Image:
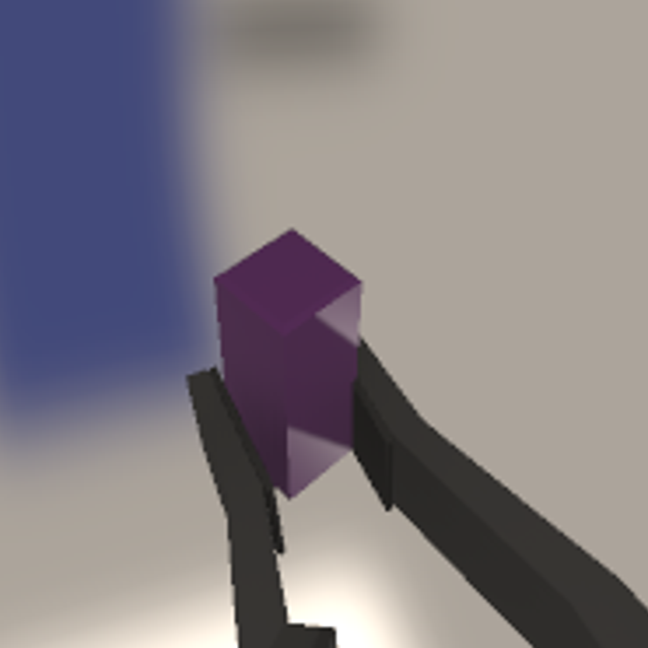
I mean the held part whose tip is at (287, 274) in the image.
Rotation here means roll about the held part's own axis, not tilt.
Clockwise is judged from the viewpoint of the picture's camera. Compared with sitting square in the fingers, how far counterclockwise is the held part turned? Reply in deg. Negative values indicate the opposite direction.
20

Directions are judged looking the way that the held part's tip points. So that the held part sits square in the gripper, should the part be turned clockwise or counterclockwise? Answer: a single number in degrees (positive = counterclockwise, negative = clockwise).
20
